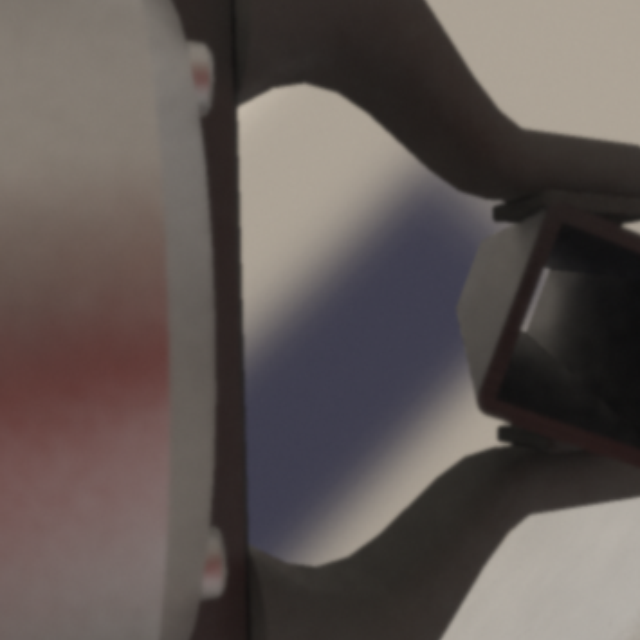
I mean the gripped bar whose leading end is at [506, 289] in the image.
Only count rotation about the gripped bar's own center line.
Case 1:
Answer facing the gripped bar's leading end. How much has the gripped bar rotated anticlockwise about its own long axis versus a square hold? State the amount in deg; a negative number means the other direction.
21
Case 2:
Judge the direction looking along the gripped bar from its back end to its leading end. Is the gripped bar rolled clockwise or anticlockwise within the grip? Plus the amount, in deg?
clockwise, 21°
